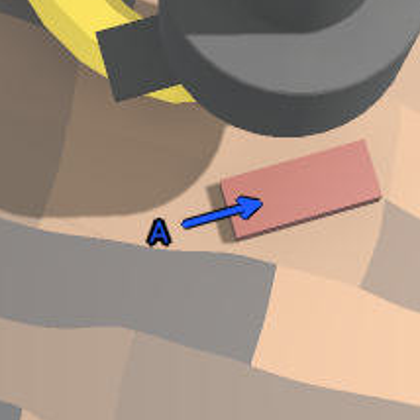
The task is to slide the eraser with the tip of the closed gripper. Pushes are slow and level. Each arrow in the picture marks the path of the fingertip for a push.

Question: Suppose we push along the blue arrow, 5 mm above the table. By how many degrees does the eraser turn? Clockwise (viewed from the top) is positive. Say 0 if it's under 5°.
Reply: 0
